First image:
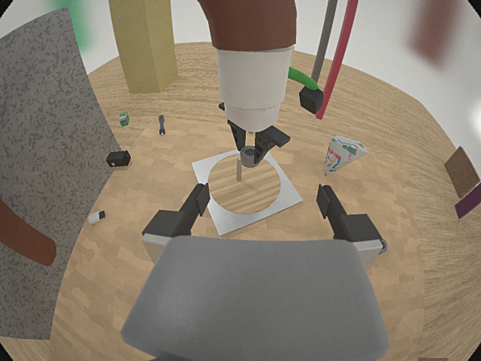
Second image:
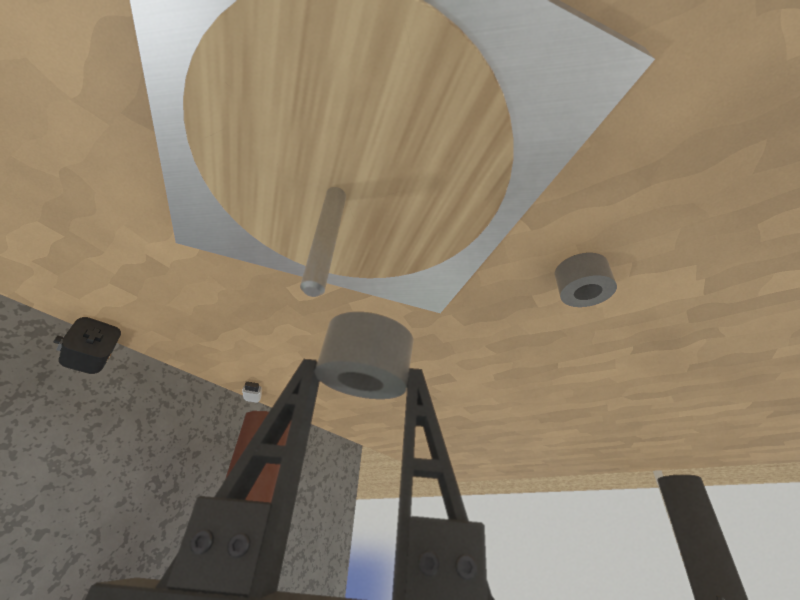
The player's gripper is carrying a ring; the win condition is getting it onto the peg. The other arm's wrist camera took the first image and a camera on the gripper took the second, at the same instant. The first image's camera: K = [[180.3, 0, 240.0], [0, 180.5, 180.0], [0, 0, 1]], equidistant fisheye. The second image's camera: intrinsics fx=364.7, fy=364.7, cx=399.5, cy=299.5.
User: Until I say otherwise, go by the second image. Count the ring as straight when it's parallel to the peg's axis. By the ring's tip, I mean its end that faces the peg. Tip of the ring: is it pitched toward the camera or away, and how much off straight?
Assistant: Toward, 3°
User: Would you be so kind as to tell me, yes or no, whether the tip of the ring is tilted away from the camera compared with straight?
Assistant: No
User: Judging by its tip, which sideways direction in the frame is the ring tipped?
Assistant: Right
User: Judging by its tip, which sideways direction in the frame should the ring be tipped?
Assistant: Left
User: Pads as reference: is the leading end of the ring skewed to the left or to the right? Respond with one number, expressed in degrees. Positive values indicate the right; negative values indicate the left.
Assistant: 4
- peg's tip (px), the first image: (239, 158)
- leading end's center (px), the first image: (250, 160)
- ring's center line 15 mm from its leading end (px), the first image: (250, 152)
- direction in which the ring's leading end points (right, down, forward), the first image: [0.05, 0.62, 0.78]
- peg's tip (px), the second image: (311, 291)
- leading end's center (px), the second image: (371, 334)
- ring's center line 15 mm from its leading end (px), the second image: (361, 379)
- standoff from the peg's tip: 14.5 mm
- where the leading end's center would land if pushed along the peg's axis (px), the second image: (375, 297)
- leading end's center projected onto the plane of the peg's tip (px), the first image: (249, 167)
